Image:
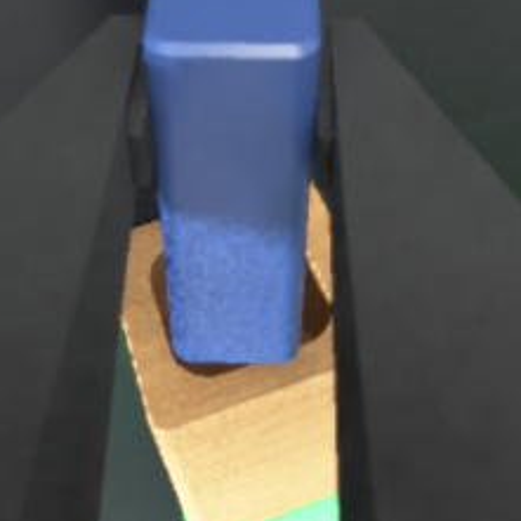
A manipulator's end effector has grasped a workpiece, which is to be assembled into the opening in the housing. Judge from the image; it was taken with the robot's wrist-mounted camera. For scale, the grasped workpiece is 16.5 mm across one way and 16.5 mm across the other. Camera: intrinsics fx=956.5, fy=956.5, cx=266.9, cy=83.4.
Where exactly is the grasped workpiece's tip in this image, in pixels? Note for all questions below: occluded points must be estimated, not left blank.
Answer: (237, 311)
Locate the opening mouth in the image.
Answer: (238, 290)
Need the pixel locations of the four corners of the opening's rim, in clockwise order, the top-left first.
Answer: (141, 253), (288, 204), (345, 330), (181, 389)
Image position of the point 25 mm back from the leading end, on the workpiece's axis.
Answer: (236, 188)
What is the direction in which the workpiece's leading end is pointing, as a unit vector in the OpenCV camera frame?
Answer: [-0.01, 0.74, 0.68]
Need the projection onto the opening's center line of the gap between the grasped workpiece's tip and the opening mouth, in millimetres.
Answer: 4.8
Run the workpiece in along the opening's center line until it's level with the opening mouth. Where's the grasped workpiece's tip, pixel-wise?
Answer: (241, 329)
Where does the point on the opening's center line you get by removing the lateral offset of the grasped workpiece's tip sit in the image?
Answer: (234, 271)
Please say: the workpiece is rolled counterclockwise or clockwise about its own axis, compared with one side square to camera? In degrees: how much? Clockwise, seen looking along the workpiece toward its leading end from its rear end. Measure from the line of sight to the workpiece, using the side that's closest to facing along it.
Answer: 2.7 degrees clockwise
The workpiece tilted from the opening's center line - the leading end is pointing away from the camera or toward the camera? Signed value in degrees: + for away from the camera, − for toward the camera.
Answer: -1.2
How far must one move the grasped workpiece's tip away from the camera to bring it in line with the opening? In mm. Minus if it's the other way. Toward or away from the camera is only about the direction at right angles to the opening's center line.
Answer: +6.4
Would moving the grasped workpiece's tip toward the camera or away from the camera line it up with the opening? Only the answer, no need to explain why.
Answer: away
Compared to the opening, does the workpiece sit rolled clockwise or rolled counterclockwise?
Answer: clockwise
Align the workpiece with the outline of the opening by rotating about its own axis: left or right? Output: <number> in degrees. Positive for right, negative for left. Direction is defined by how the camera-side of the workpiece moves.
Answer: +19.5
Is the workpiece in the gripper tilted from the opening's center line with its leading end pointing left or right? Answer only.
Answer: left
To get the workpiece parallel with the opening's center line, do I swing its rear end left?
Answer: yes
